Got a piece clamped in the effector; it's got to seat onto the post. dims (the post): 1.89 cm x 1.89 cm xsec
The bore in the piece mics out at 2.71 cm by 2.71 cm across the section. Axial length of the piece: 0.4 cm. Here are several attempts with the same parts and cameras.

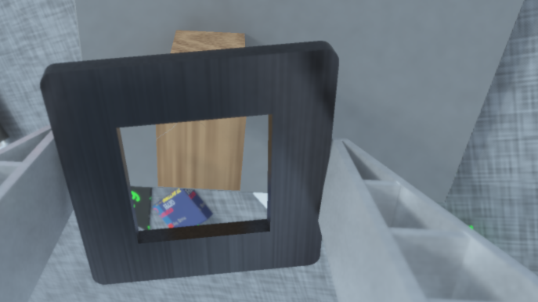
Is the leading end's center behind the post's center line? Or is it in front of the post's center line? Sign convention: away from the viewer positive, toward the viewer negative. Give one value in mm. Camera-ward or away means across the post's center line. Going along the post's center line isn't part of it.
-4.6

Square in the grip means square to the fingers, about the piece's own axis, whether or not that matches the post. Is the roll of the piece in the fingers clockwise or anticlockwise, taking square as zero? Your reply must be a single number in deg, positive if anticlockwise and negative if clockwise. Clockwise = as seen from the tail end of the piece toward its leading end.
5

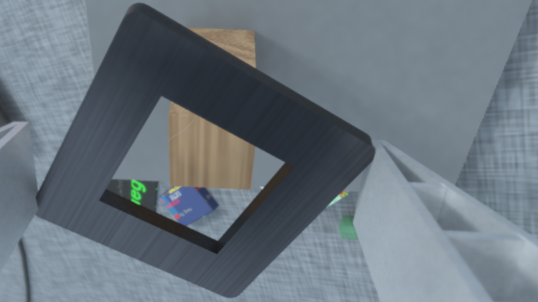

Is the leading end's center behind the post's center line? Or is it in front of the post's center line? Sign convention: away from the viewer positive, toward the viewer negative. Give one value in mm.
-5.8

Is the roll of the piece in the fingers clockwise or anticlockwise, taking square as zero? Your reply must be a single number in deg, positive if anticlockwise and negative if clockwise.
-29

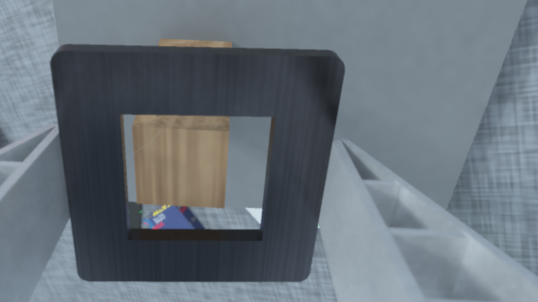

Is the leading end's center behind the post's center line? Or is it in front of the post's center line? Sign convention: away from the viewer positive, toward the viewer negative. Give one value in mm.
-3.1

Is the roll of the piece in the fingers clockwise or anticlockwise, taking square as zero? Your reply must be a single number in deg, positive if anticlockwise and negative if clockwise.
0

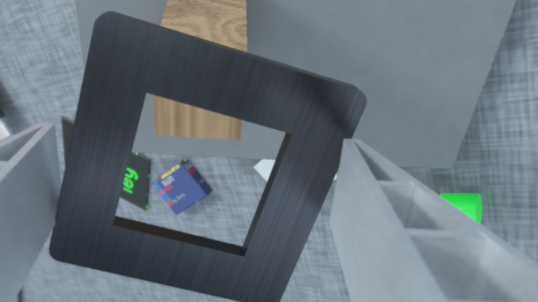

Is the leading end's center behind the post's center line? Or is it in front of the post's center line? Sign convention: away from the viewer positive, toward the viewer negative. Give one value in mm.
7.6

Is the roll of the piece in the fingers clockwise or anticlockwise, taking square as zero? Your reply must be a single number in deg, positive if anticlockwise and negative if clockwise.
-15

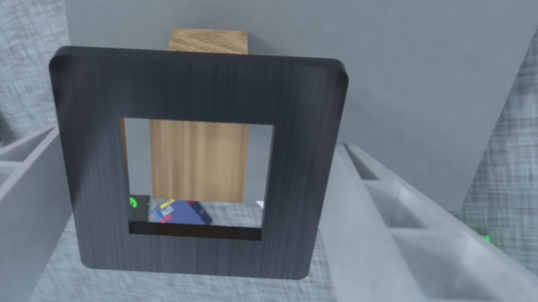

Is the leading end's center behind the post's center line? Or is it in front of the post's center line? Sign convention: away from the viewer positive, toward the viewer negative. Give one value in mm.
0.0

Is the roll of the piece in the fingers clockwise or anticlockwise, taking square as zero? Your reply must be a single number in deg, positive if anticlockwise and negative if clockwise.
0

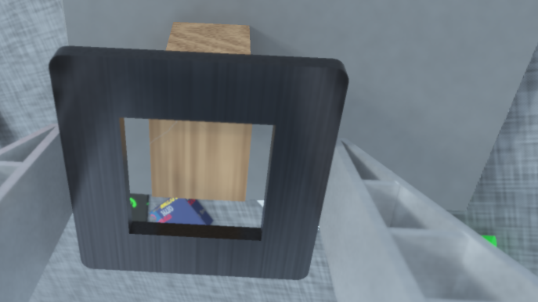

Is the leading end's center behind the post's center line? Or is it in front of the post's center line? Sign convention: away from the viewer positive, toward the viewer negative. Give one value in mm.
2.6

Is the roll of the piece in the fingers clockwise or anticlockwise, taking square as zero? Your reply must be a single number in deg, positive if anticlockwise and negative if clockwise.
0
